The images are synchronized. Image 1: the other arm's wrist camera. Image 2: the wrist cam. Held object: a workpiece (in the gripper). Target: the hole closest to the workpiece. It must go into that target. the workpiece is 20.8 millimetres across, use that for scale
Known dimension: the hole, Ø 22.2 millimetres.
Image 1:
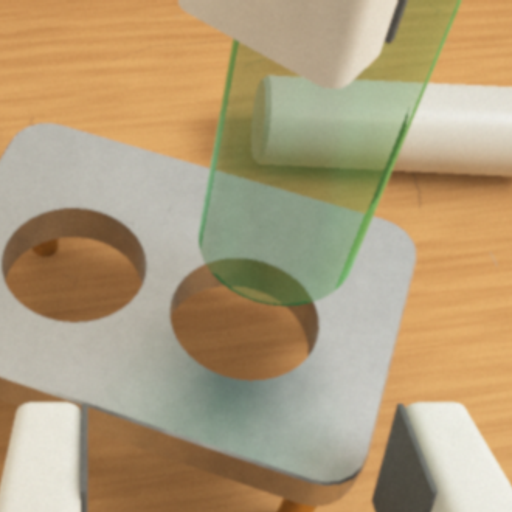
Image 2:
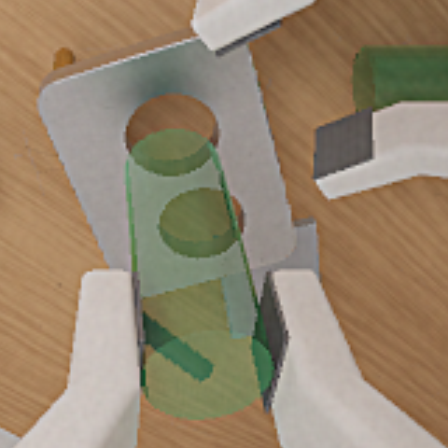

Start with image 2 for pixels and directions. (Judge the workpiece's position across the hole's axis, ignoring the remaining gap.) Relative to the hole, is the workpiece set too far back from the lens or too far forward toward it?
Too far forward toward the lens, 1.1 mm.
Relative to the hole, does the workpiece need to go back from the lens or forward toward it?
Back from the lens, 1.1 mm.
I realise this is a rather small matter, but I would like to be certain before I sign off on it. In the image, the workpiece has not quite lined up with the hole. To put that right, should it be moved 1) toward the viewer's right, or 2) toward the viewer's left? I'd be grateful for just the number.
1
